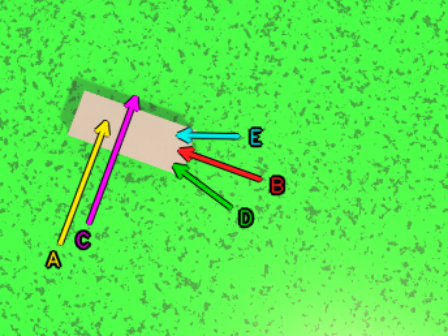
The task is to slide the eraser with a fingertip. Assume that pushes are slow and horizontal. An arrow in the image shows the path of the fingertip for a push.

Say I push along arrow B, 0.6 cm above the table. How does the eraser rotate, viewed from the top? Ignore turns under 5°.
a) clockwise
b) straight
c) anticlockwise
b
